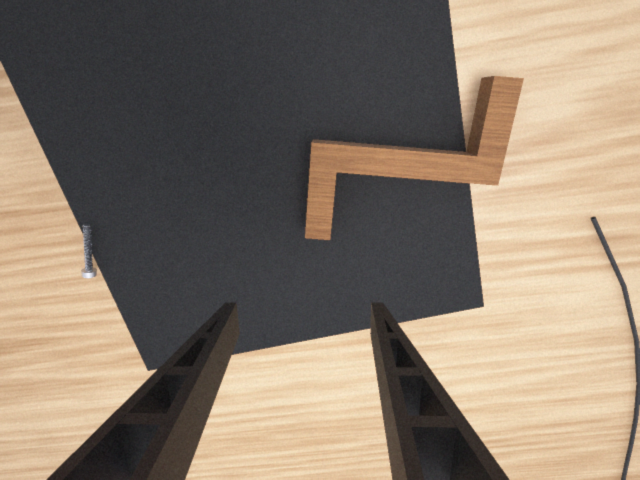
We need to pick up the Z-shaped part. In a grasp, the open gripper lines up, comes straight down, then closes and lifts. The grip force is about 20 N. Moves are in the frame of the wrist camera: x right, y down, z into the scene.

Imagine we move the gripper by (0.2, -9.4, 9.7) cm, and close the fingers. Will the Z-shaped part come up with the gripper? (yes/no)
no

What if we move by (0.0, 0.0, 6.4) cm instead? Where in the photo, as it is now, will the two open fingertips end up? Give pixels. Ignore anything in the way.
(265, 292) and (353, 292)
